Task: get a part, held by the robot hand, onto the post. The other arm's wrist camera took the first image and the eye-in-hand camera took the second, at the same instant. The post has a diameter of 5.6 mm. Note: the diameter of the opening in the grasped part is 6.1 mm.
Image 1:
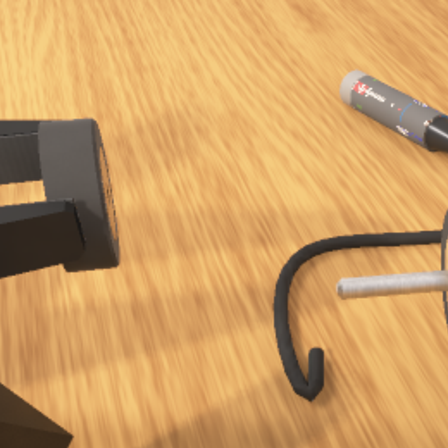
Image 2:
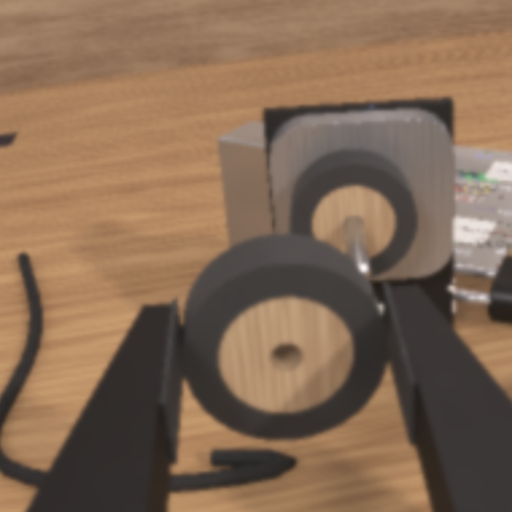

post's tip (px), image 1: (337, 289)
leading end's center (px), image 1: (108, 194)
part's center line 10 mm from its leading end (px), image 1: (68, 197)
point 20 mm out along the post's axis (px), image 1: (262, 295)
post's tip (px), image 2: (359, 276)
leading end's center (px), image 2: (280, 321)
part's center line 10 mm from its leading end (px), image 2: (284, 347)
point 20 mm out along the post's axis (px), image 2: (364, 316)
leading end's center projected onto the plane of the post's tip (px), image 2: (285, 198)
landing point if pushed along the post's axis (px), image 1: (328, 177)
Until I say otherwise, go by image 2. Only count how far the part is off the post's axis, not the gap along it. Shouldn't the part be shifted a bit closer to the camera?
No
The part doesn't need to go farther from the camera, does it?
Yes, it does.
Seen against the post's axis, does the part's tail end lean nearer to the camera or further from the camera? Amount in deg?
nearer, 2 degrees
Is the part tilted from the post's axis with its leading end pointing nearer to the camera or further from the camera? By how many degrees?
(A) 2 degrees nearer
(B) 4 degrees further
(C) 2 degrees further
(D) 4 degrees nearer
C
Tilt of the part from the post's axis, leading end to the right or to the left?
left
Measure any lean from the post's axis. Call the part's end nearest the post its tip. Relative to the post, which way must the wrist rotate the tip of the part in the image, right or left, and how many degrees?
Right, 6 degrees
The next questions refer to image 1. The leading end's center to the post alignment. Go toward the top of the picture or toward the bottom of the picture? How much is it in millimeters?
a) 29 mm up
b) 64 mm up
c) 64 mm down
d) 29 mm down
d
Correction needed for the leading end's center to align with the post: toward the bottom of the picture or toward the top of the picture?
down
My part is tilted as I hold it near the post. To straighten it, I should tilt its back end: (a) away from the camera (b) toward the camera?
a
